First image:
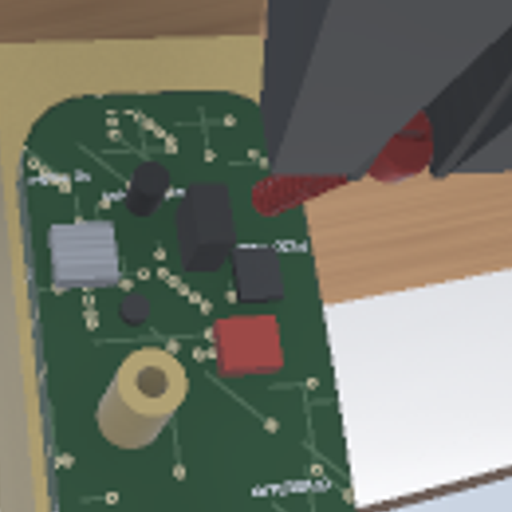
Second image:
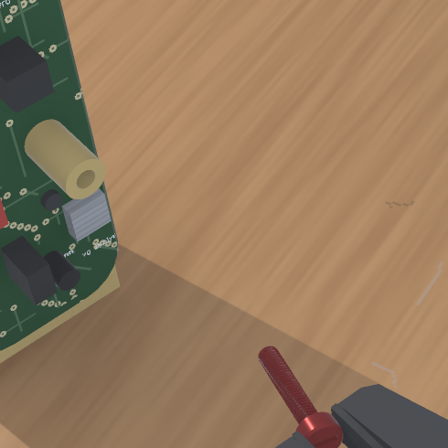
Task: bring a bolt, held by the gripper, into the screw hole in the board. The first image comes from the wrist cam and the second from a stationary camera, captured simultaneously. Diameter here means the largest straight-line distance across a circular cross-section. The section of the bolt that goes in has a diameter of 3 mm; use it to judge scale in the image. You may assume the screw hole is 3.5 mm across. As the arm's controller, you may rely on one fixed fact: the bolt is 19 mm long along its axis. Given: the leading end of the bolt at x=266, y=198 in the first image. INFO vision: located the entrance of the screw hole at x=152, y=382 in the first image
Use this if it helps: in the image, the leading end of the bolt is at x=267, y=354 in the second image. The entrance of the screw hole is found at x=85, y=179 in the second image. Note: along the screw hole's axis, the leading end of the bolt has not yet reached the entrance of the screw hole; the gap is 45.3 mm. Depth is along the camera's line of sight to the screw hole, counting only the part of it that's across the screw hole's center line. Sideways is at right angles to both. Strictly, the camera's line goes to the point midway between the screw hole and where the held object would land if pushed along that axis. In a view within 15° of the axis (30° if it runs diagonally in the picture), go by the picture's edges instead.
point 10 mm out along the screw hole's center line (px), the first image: x=172, y=350
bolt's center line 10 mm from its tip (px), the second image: x=296, y=399
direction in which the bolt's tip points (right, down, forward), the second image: [-0.34, -0.51, 0.79]
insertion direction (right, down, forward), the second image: [-0.60, -0.54, 0.59]
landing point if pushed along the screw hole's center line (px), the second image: x=86, y=179
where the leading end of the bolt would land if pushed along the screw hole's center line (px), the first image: x=152, y=381
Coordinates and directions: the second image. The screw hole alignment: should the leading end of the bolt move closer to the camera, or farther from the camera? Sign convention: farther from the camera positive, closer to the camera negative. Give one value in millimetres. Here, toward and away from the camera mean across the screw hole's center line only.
0.0
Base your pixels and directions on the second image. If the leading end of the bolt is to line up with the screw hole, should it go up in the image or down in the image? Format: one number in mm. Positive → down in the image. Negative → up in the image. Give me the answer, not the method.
0.0
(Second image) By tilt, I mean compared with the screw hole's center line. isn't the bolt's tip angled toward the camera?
no
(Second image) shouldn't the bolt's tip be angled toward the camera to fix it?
yes
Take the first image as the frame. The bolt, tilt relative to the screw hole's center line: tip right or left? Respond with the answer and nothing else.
left
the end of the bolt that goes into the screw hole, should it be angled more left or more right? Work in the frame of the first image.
right
